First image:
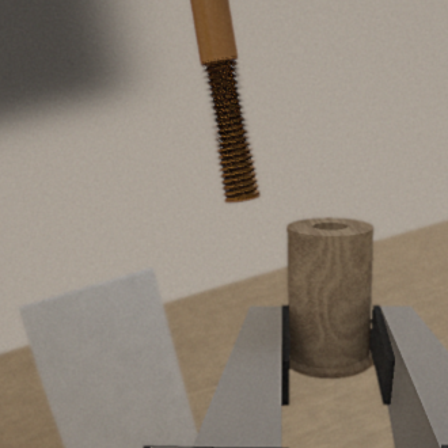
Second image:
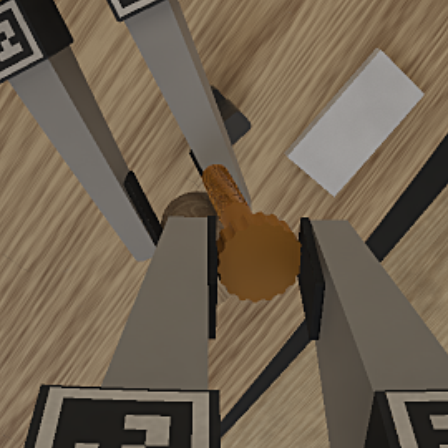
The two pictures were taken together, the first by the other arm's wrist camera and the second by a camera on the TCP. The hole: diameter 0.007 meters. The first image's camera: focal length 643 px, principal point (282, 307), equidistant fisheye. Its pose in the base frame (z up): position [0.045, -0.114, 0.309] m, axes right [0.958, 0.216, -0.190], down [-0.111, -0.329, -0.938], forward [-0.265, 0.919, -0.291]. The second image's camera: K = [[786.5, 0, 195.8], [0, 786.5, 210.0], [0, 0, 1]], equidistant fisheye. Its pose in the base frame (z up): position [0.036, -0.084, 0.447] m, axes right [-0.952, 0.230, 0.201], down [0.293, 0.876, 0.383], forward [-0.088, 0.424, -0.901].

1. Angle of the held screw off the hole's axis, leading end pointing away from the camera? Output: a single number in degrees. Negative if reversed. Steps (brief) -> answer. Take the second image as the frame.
Leading end at (215, 176)
30 mm back along its center line: (246, 235)
If it were straight, that would be at (223, 244)
The difference has a component of 5.7 px closer to the camera
At about 5.08 px/mm, that's 5.7 / 5.08 = 1.1 mm
Its rear end leans asin(1.1 / 30) = 2° that way, so its leading end points farther from the camera
=> 2
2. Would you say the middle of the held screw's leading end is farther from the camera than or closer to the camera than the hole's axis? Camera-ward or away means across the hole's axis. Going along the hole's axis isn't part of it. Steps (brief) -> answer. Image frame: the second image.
The second image: leading end at (215, 176), hole at (201, 278)
The first image: leading end at (242, 199), hole at (330, 226)
Let g be the gap along the axis, d the offset away from the second image's camera, and s the offset to the right in the second image
s ≈ 5.0 mm
In the second image it looks -20.9 mm out along the axis: 0.51 g + 0.86 d - 0.02 s = -20.9
In the first image it looks 4.1 mm out along the axis: 0.98 g + 0.2 d + 0.06 s = 4.1
Solving: g = 10.0 mm, d = -30.1 mm
=> Closer
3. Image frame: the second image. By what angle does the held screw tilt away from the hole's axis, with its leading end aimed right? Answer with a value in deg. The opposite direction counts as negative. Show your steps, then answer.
Leading end at (215, 176)
30 mm back along its center line: (246, 235)
If it were straight, that would be at (223, 244)
The difference has a component of 23.2 px right
At about 5.74 px/mm, that's 23.2 / 5.74 = 4.0 mm
Its rear end leans asin(4.0 / 30) = 8° that way, so its leading end points left
=> -8
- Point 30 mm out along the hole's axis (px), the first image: (330, 73)
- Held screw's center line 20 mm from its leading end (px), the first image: (221, 71)
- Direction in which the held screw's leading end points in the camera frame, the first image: [0.15, 0.94, 0.32]
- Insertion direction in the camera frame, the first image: [0.01, 0.94, 0.33]
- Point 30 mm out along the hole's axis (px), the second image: (206, 352)
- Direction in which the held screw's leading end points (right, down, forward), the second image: [-0.16, -0.38, 0.91]
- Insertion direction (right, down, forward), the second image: [-0.03, -0.43, 0.90]
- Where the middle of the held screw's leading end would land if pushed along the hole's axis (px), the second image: (213, 158)
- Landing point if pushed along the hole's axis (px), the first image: (244, 262)
